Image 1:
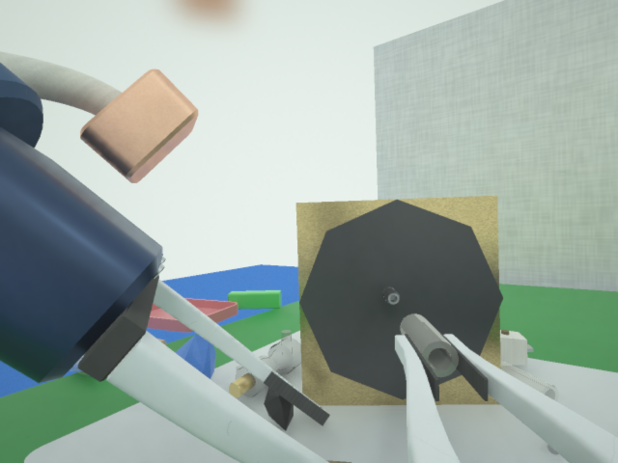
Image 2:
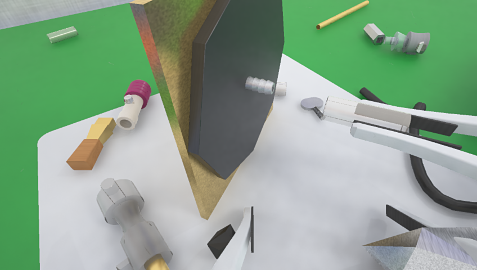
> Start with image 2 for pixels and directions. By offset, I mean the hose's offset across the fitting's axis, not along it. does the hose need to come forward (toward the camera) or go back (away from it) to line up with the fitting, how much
forward, 8 mm
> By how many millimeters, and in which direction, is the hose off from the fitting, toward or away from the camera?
8 mm away from the camera
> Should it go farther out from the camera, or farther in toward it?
Farther in toward the camera, 8 mm.
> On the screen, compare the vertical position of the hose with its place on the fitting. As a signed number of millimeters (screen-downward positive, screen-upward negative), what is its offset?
+4 mm
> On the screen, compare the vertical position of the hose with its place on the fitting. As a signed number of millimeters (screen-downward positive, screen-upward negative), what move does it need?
-4 mm
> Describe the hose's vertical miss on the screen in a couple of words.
Too far down
